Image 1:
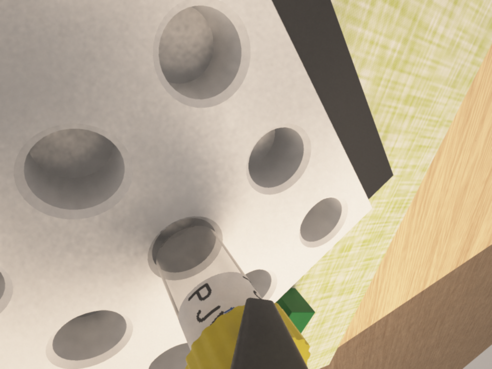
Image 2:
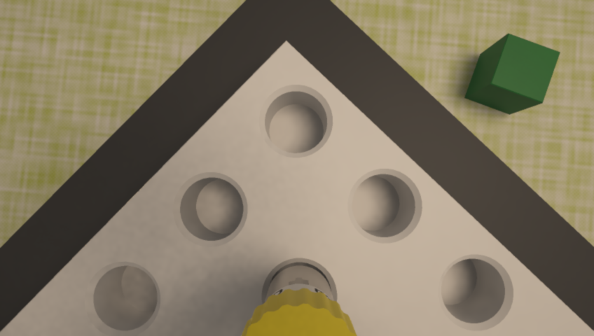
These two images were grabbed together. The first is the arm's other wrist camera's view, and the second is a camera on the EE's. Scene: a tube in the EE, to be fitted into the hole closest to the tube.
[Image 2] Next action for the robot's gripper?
It's lined up and straight, so push it straight in.
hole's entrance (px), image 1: (187, 249)
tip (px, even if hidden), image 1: (188, 251)
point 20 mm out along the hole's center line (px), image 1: (208, 287)
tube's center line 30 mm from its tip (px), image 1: (222, 314)
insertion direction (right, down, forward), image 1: [-0.47, -0.46, 0.75]
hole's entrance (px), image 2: (299, 296)
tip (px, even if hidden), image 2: (299, 297)
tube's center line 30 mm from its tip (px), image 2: (299, 330)
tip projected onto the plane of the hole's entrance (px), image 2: (299, 296)
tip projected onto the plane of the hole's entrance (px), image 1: (187, 249)
